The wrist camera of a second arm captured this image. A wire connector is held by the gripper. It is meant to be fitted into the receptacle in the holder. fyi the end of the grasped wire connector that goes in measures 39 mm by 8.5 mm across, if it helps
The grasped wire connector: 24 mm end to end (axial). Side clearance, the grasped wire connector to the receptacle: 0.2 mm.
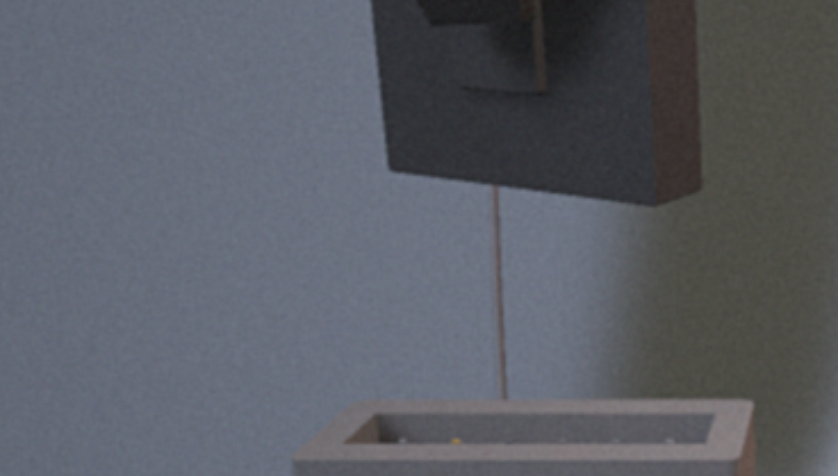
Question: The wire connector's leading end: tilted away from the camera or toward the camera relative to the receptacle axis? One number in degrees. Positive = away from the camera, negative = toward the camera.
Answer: +2
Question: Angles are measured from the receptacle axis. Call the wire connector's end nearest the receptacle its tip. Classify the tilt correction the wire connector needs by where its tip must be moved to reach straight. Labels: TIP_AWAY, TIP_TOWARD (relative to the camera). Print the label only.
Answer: TIP_TOWARD
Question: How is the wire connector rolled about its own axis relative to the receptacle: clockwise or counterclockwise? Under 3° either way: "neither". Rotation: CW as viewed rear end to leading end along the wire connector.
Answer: clockwise
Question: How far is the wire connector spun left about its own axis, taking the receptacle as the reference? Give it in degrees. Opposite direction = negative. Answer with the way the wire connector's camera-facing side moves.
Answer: +27
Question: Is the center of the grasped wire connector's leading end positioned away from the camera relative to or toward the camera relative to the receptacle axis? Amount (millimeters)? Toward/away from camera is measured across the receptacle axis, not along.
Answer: away, 8.6 mm
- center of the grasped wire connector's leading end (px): (539, 181)
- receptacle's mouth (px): (535, 428)
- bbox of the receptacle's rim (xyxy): [342, 413, 715, 444]
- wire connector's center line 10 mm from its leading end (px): (533, 94)
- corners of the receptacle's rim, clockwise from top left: (342, 444), (375, 413), (715, 413), (705, 444)
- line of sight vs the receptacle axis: 68°
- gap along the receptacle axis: 26.5 mm
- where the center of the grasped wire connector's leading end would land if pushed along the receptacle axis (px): (553, 399)
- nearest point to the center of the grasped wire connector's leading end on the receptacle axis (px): (519, 196)
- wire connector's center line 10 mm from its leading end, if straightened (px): (534, 94)
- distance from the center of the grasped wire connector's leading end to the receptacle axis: 8.9 mm
